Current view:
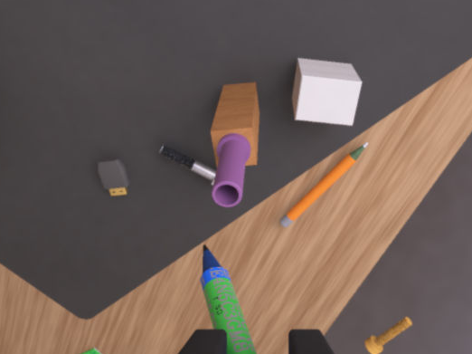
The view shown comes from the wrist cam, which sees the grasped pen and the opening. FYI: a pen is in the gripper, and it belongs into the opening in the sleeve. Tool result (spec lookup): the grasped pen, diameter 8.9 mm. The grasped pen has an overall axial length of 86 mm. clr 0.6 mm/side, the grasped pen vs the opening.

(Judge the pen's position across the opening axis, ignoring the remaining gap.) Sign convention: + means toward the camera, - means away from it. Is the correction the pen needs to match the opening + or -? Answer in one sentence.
The correction is -.

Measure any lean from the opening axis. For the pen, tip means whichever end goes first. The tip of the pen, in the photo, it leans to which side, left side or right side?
left

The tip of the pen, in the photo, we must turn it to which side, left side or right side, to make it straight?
right

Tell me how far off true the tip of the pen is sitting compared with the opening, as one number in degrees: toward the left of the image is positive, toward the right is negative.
19°

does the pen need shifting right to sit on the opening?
yes

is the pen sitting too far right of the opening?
no
